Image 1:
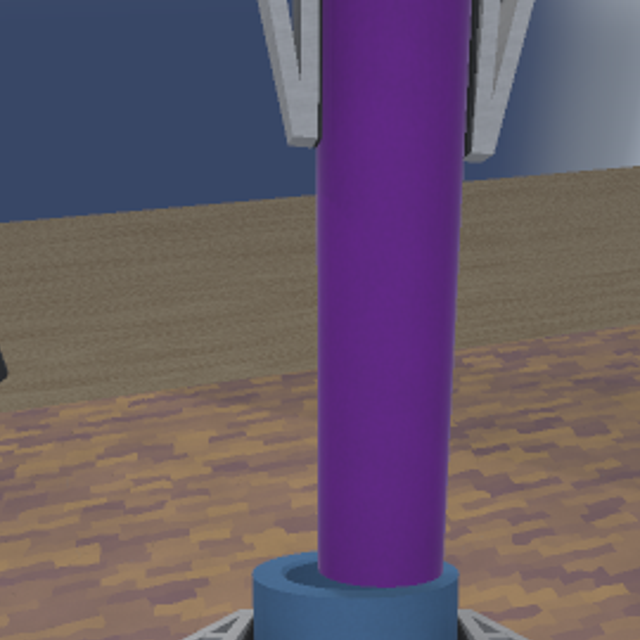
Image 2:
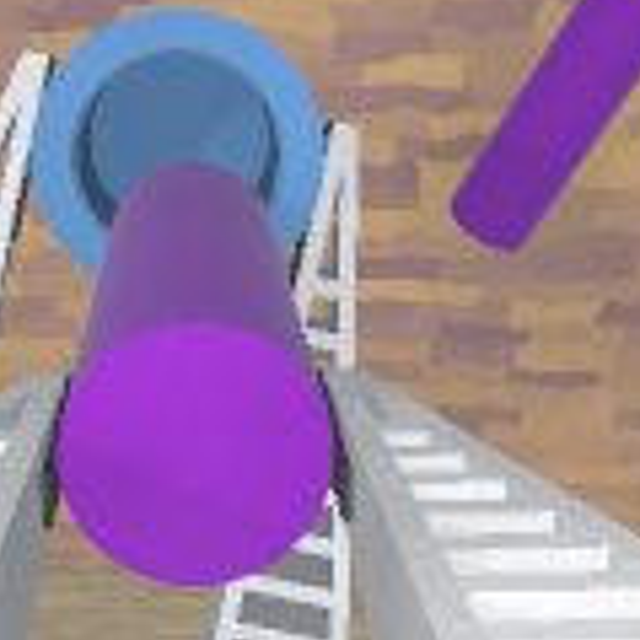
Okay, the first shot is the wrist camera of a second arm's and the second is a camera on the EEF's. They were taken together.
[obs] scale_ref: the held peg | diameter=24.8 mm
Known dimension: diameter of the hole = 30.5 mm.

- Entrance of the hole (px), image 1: [355, 570]
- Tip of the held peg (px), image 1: [380, 568]
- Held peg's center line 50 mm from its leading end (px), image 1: [386, 299]
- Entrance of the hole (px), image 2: [178, 157]
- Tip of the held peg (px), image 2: [192, 244]
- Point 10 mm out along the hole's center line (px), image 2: [177, 164]
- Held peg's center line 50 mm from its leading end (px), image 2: [194, 327]
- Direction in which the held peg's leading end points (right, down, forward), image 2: [-0.03, -0.21, 0.98]
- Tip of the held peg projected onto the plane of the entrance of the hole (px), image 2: [192, 241]
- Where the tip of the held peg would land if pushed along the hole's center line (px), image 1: [380, 584]

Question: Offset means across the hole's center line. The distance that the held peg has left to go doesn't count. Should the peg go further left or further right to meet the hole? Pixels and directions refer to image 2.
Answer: left

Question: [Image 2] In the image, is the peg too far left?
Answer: No

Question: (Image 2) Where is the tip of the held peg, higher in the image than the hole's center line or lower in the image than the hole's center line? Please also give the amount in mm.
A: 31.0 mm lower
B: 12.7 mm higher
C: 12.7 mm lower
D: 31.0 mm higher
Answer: C

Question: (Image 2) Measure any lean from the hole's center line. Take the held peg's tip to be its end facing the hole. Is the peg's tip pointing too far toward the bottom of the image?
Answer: No

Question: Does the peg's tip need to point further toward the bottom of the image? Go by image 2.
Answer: Yes
